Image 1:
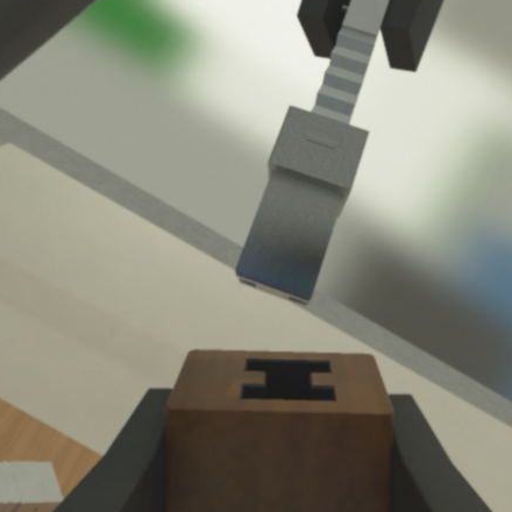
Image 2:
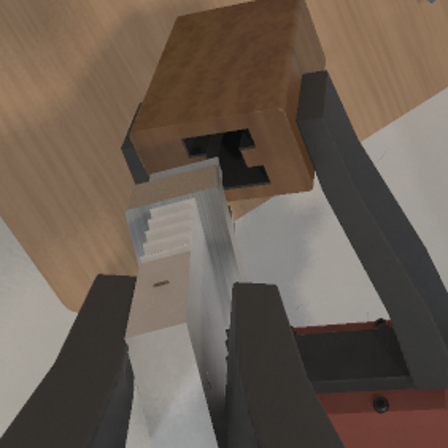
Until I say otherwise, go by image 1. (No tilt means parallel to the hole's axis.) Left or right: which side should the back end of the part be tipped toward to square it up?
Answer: Left
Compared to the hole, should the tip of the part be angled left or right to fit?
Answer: Right.
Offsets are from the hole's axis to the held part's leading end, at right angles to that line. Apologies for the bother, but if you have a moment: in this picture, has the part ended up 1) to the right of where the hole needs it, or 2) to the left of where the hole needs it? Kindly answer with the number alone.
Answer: 2
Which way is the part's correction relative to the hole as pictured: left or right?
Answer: Right
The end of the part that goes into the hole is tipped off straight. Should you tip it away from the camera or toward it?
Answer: away
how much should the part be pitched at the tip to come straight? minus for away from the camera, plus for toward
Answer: -22.1°
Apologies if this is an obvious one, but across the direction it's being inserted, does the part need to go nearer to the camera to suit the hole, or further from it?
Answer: nearer
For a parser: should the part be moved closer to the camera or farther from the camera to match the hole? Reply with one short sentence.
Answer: It should be moved closer to the camera.
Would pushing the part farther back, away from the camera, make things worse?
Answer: Yes
